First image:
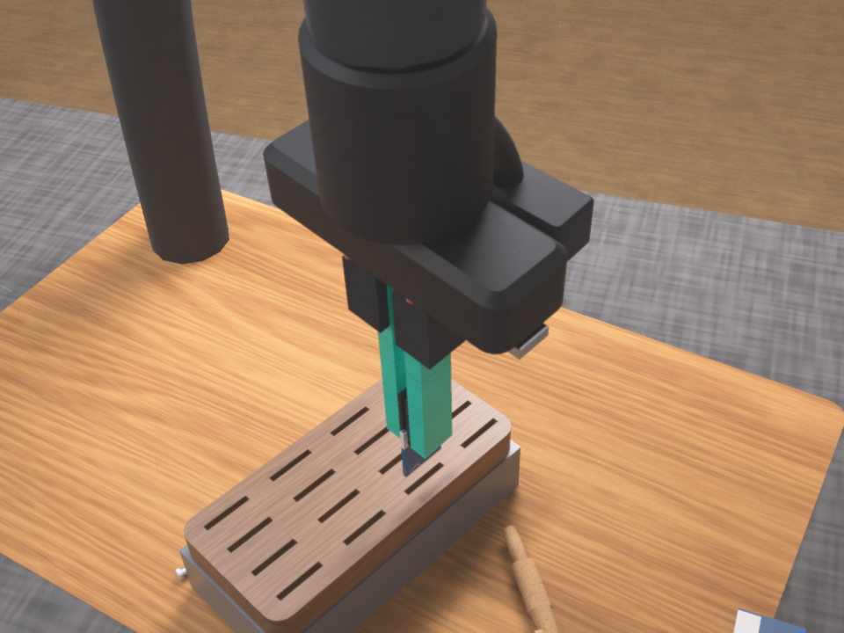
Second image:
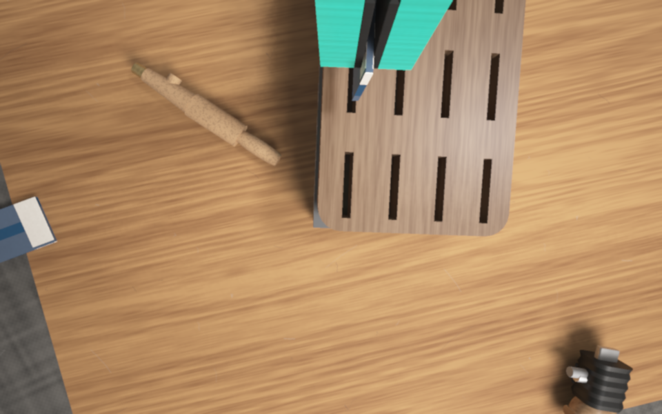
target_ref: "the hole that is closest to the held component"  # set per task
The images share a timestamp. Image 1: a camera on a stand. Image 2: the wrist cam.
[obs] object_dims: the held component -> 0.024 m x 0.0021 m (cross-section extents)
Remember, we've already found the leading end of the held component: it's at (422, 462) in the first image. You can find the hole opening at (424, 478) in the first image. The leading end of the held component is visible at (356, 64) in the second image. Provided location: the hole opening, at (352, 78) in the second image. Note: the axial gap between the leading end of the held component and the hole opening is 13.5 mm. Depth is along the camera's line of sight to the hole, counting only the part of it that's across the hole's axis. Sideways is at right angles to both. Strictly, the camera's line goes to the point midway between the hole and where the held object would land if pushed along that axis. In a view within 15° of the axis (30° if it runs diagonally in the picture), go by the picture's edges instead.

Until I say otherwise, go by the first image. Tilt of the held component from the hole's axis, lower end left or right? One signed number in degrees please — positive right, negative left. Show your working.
Lower end at (422, 462)
10 mm back along its center line: (421, 448)
If it were straight, that would be at (421, 448)
The difference has a component of 0.0 px left
At about 2.11 px/mm, that's 0.0 / 2.11 = 0.0 mm
Its top leans asin(0.0 / 10) = 0° that way
Answer: 0
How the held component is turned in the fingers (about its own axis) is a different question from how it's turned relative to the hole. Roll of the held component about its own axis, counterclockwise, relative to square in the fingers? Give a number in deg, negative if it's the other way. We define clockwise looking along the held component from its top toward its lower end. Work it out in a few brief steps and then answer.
Across its lower end, its midline runs from (404, 476) to (439, 447)
Square in the fingers, that would run from (404, 476) to (439, 447)
So it's rolled about 0°
Answer: 0
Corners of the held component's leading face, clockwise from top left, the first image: (403, 475), (438, 446), (441, 449), (406, 477)
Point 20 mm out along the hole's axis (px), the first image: (423, 452)
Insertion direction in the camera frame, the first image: [0.03, 0.73, 0.68]
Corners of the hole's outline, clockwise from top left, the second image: (349, 43), (358, 44), (355, 113), (346, 112)
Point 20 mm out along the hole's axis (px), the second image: (359, 61)
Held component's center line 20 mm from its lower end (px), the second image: (364, 42)
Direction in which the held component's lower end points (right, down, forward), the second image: [-0.05, -0.06, 1.00]
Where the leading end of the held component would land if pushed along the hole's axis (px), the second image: (352, 75)
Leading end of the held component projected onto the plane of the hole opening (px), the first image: (423, 479)
